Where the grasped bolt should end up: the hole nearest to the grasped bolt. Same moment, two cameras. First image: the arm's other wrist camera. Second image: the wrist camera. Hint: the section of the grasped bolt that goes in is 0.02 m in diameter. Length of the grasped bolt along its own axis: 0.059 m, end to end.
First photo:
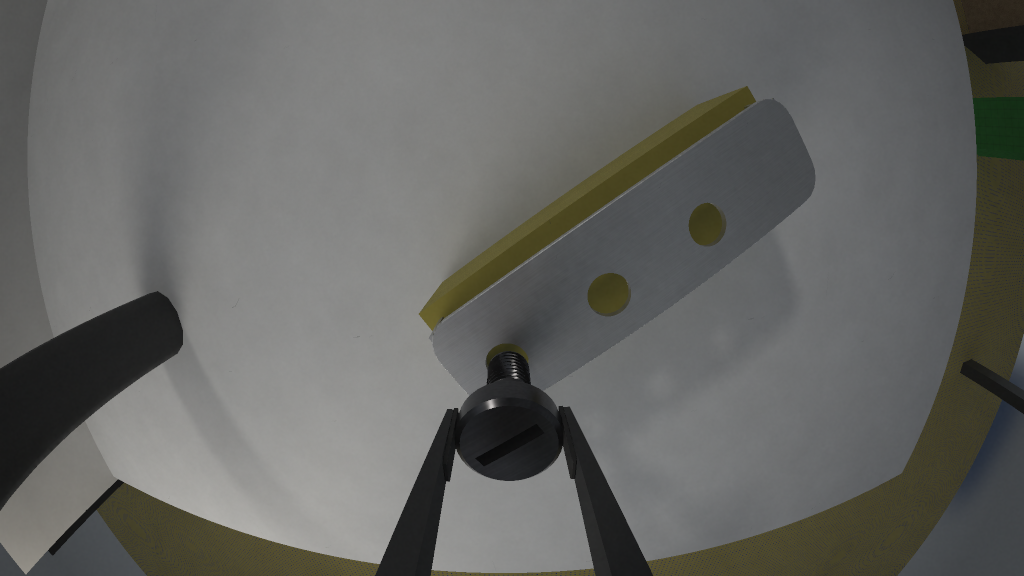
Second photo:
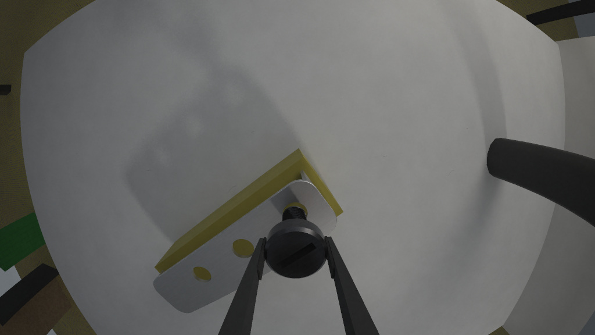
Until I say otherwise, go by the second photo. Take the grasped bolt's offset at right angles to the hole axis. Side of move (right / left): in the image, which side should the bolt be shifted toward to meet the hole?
Right
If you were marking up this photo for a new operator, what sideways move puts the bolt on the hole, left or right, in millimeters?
Right, 0.8 mm
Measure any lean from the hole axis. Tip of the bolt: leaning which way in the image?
Right
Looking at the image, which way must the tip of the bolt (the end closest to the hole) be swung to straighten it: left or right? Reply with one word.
left
